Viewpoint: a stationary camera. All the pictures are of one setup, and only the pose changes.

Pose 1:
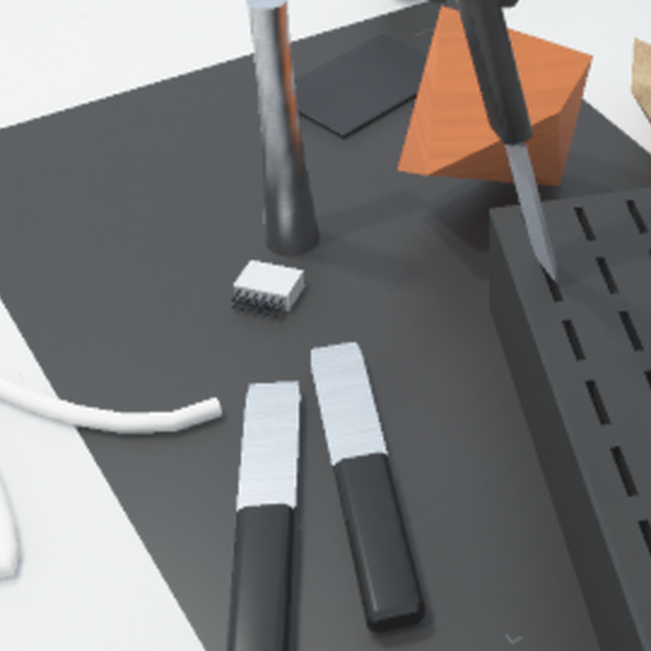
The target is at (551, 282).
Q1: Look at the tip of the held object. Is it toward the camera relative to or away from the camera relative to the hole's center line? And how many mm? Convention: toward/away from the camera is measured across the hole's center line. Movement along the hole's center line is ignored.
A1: away, 5.0 mm
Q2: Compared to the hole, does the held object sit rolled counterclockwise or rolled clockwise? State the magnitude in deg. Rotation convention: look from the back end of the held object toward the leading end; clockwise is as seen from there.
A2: counterclockwise, 10°
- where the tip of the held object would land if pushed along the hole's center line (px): (547, 273)

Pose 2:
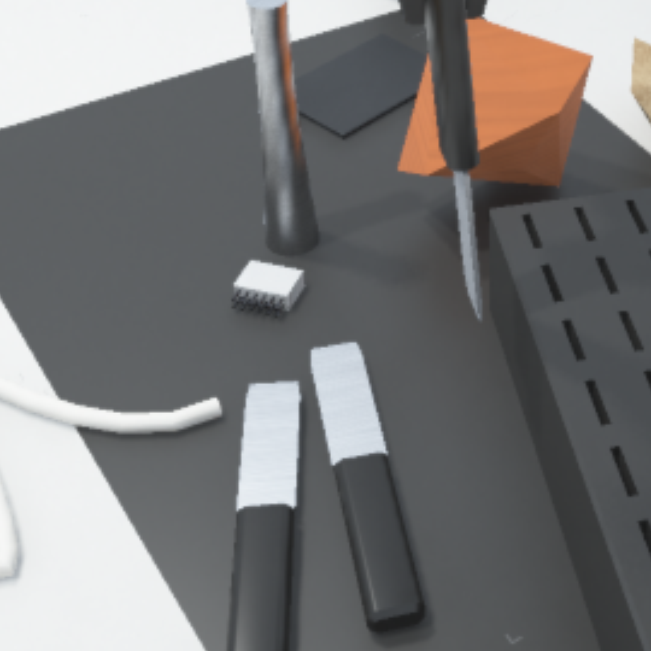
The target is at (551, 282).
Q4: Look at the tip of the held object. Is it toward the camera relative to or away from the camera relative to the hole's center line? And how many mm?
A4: toward, 15.2 mm
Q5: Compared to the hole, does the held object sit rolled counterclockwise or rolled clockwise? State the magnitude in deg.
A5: counterclockwise, 1°
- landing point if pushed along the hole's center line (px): (474, 311)

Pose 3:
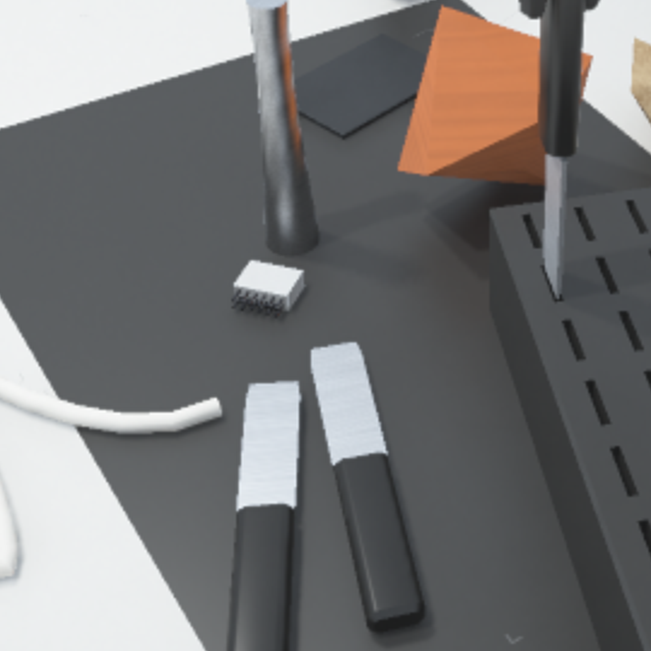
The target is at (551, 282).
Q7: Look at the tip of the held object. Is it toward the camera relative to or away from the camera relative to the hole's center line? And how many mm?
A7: toward, 0.2 mm
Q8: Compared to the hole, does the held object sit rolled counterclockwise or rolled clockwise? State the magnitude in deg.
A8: 0°
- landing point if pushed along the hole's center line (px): (552, 283)
